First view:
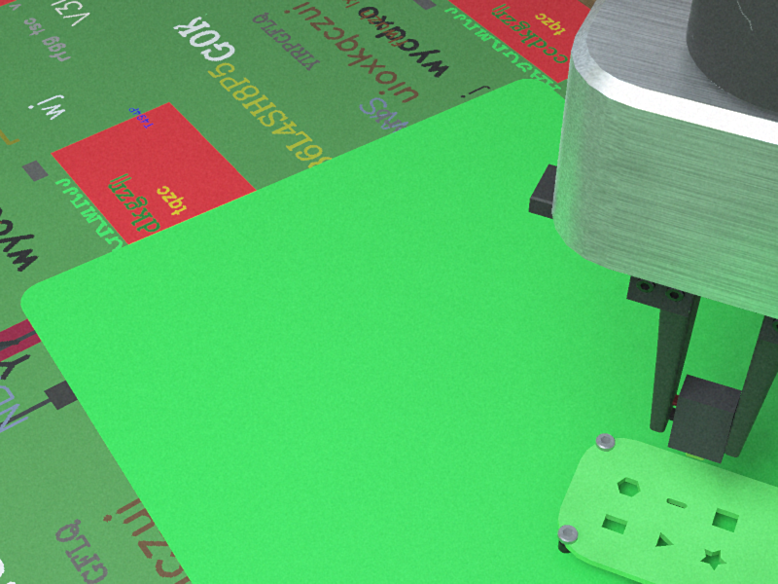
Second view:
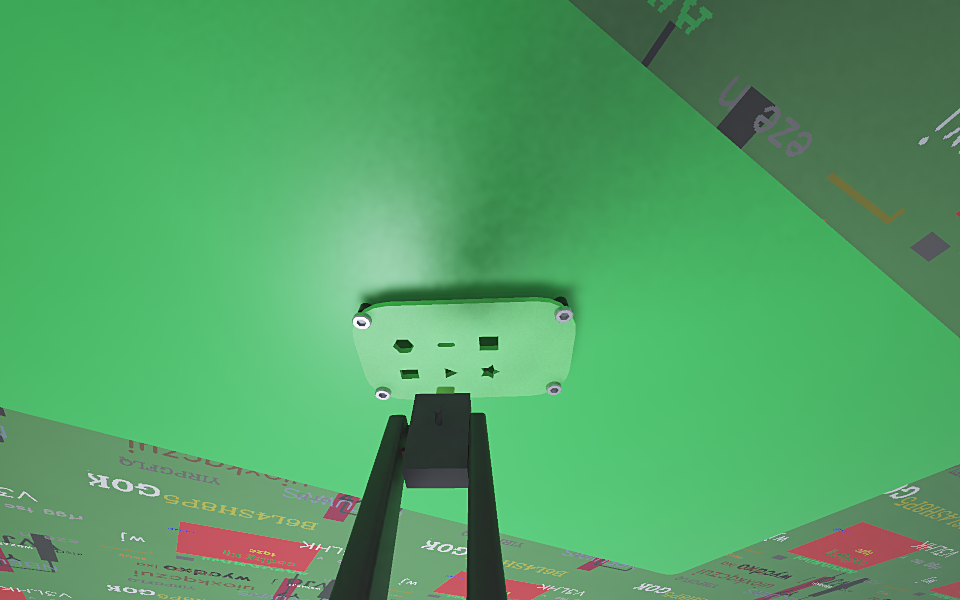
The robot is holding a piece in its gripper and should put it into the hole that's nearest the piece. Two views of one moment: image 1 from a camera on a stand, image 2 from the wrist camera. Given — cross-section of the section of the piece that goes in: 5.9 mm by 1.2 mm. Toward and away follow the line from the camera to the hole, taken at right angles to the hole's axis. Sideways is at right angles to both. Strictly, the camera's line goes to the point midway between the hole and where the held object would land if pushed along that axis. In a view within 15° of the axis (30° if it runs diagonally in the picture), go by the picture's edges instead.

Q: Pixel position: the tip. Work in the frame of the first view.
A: (694, 456)

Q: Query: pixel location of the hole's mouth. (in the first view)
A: (676, 503)

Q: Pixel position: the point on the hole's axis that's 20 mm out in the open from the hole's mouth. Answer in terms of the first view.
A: (686, 466)

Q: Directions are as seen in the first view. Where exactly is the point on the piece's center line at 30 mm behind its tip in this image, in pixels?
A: (710, 393)

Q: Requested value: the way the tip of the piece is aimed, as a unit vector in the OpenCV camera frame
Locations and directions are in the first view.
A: [0.01, 0.71, 0.71]

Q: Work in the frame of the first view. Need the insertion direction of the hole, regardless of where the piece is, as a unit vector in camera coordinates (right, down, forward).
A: [0.01, 0.68, 0.73]

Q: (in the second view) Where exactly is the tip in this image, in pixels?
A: (445, 387)

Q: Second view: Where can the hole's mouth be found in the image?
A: (446, 344)

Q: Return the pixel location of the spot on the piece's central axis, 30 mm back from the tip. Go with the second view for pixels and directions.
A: (436, 478)

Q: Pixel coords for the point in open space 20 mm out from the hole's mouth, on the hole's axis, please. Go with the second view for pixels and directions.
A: (442, 387)

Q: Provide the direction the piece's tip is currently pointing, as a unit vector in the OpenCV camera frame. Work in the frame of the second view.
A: [0.01, -0.58, 0.81]

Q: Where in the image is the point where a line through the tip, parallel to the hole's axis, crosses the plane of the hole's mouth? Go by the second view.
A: (449, 339)

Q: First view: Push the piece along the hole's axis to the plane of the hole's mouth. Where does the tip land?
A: (683, 498)

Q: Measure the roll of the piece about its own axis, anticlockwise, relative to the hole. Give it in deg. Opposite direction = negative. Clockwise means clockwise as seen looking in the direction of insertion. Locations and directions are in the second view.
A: 0

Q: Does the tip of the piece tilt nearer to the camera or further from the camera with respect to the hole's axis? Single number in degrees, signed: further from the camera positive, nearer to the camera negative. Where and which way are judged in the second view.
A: 1

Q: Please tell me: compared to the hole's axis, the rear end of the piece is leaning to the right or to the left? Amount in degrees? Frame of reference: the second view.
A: Left, 1°

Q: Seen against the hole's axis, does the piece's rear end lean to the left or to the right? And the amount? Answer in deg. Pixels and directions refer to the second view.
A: Left, 1°

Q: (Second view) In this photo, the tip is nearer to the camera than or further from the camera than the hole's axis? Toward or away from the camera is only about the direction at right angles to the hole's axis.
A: Nearer

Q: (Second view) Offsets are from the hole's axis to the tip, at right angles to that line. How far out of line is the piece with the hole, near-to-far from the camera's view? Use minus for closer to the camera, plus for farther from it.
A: -2.9 mm

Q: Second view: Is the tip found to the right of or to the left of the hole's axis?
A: Right

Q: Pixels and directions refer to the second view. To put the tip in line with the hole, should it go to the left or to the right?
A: Left

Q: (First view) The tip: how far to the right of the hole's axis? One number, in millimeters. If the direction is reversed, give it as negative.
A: 1.6

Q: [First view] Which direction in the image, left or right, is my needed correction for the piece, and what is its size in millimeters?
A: Left, 1.6 mm
